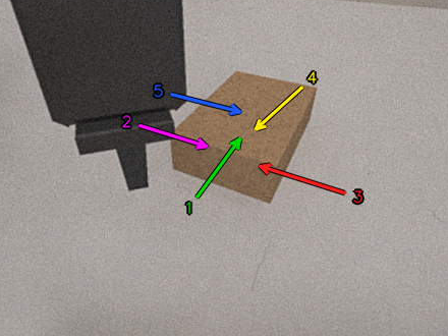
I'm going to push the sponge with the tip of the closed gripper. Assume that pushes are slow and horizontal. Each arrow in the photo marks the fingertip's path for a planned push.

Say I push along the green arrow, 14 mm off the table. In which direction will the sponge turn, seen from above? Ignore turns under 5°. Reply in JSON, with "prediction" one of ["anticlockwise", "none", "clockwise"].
{"prediction": "none"}

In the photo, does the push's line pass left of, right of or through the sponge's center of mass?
Through it

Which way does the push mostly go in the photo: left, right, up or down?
up

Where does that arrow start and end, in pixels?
From (197, 196) to (239, 139)
